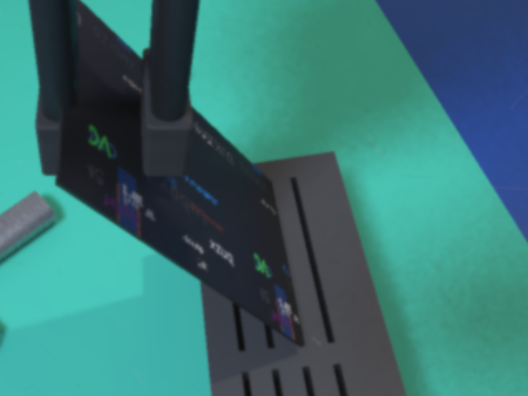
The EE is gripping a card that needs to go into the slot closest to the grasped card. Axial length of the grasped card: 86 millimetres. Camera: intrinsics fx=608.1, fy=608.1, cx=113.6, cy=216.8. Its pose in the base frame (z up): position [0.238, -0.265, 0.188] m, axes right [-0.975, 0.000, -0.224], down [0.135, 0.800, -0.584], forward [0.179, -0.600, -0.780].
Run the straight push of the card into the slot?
No. Tilt the card's rear end 28° to the right and 5° further from the camera, pivoting on its lower end. Shift the card 1.9 mm further from the camera. Then slide it straight in.

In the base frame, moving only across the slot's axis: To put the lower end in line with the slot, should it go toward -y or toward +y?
-y

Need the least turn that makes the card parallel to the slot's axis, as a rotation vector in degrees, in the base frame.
[1, -28, 0]

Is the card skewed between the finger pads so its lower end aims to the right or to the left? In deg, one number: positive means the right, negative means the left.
41

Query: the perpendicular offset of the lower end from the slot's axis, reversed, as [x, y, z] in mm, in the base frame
[0.0, -1.9, 0.0]

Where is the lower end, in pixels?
[284, 256]

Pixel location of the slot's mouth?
[283, 255]

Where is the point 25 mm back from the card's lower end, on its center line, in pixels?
[235, 216]

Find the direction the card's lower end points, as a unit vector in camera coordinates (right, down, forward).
[0.66, 0.44, 0.61]

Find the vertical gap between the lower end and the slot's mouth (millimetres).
2.5

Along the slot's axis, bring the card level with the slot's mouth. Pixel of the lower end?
[284, 261]

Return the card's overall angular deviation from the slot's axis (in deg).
28
